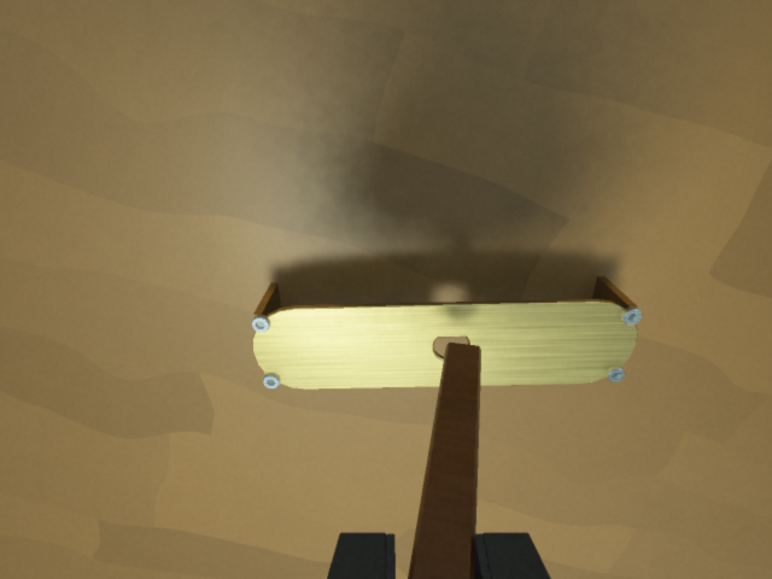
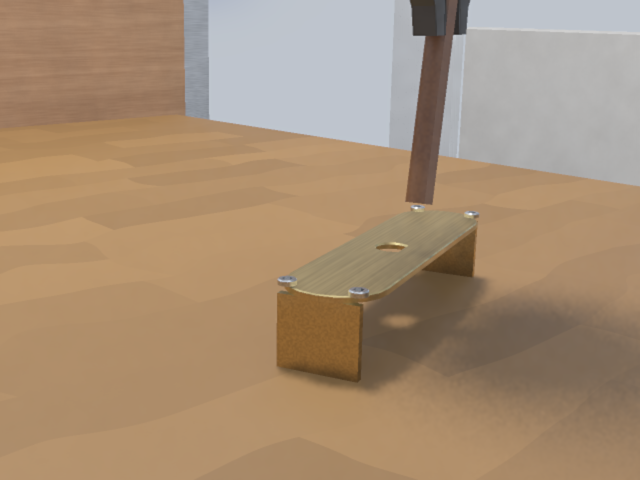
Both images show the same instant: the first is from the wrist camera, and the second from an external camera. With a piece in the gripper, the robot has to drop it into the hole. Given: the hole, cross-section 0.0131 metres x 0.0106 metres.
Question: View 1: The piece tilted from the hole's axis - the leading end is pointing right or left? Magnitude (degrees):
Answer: right, 12 deg
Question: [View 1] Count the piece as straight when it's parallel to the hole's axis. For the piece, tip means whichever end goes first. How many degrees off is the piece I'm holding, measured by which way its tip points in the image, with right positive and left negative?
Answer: 12°
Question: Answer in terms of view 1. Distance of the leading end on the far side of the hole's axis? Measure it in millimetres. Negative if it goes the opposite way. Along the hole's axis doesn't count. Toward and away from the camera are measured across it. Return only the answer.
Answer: -10.2
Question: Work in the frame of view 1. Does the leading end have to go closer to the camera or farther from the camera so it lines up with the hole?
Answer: farther
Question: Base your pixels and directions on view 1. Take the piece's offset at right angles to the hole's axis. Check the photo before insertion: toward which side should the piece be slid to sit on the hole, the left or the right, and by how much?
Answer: The left, 3.5 mm
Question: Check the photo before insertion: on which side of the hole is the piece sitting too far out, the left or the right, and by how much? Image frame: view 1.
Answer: The right, 3.5 mm
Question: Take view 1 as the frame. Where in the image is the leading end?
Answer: (463, 352)
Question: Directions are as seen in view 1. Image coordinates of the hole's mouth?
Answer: (451, 346)
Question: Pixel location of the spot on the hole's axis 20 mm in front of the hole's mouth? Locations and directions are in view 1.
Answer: (459, 381)
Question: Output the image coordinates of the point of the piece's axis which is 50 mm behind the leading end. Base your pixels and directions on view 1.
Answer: (450, 482)
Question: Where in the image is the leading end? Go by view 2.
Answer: (420, 203)
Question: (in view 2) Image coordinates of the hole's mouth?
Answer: (392, 247)
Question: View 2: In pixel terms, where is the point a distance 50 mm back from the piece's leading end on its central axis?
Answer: (436, 72)
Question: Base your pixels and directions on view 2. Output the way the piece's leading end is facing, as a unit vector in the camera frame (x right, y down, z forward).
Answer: [-0.12, 0.99, 0.05]
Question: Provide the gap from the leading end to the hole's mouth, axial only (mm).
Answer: 18.8 mm
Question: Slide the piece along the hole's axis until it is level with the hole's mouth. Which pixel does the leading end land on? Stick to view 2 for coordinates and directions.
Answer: (417, 251)
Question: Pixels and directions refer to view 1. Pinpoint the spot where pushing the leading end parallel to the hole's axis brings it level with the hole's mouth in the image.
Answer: (454, 322)
